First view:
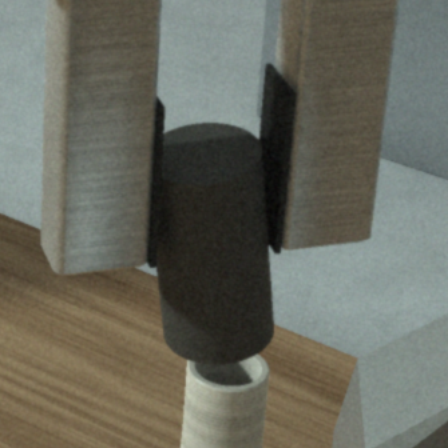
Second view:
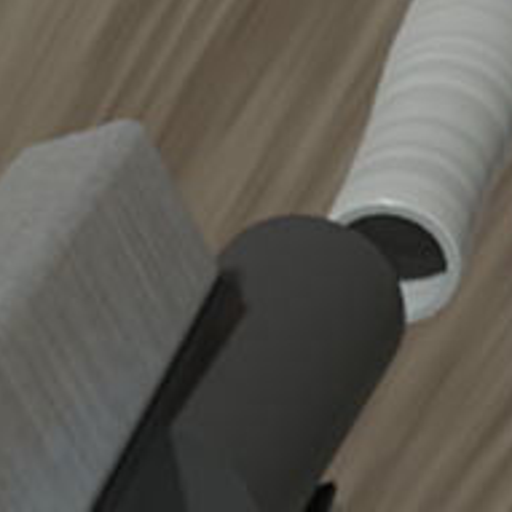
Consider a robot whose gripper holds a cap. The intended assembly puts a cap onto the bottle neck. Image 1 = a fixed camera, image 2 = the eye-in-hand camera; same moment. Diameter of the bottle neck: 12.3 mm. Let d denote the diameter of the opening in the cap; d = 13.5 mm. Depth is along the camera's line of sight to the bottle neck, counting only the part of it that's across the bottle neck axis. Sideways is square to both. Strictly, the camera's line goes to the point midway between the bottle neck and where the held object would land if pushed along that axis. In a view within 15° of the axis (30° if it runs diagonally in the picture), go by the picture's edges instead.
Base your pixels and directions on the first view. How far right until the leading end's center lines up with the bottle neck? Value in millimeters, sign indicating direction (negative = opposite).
1.8
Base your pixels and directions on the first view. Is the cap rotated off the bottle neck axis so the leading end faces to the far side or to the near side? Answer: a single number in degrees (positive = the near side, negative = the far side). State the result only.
-4
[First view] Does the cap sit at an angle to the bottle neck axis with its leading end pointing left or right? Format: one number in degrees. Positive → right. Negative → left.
7
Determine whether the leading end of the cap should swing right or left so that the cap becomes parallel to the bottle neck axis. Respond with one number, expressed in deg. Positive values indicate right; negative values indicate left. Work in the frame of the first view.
-7
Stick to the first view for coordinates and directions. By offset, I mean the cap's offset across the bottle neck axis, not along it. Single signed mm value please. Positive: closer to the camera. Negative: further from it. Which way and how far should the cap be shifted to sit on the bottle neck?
-4.2
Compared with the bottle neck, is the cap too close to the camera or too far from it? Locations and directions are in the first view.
Too close
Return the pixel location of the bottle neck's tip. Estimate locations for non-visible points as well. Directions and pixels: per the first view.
(228, 366)
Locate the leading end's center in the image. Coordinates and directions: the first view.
(218, 332)
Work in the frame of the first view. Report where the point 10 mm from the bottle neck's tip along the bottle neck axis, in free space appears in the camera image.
(232, 312)
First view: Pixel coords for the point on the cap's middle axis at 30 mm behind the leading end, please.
(203, 162)
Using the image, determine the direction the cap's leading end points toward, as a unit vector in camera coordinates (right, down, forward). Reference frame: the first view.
[0.18, 0.84, 0.52]
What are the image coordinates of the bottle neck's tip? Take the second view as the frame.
(387, 264)
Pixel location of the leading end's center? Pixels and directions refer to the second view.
(307, 305)
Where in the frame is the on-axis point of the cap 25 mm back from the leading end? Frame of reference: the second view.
(182, 477)
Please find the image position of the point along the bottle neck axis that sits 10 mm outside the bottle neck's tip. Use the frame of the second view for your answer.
(359, 335)
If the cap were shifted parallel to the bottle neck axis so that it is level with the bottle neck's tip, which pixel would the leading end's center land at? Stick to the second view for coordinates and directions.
(336, 243)
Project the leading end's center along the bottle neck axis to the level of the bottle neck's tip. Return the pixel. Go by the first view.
(214, 381)
